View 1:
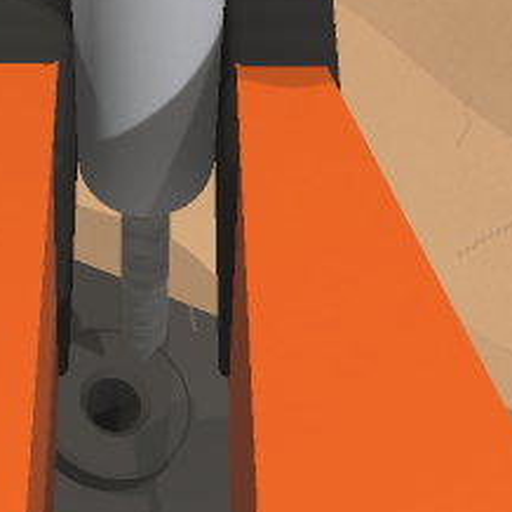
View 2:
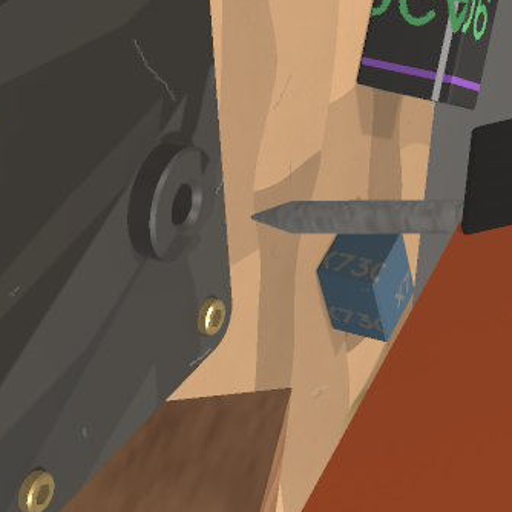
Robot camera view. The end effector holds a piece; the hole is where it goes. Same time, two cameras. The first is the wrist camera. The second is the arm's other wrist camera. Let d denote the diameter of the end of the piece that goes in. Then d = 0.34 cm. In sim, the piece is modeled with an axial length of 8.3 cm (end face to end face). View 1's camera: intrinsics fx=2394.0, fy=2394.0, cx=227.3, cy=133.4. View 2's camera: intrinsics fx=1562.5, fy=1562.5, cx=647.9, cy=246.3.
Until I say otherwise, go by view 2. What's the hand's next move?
Tilt the piece's back end 11.1° down in the image and 12.0° away from the camera, pivoting on its tip. Shift the piece 1 mm toward the camera. Then slide it straight in.
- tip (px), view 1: (143, 358)
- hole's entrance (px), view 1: (115, 401)
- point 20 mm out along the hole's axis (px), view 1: (192, 297)
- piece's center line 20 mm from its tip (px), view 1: (145, 234)
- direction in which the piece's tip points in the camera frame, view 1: [-0.03, 0.50, 0.86]
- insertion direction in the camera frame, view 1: [-0.31, 0.46, 0.83]
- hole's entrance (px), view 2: (186, 205)
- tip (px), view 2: (252, 217)
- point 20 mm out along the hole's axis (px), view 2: (361, 247)
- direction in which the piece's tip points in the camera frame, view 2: [-0.92, -0.01, 0.39]
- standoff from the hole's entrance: 7 mm
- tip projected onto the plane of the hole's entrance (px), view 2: (190, 202)
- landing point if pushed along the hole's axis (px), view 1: (117, 393)
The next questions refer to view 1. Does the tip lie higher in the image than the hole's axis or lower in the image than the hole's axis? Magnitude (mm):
higher, 1 mm
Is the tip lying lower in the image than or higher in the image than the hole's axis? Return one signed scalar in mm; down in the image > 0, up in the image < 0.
-1
